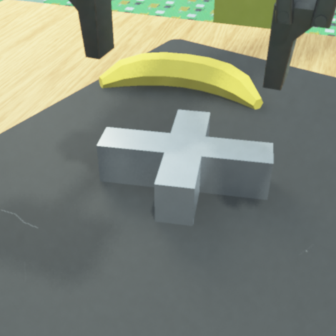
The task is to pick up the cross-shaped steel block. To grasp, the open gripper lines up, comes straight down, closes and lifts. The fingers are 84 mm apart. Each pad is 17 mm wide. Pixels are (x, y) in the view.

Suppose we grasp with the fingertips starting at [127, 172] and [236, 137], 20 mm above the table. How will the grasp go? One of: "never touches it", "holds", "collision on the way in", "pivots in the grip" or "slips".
holds
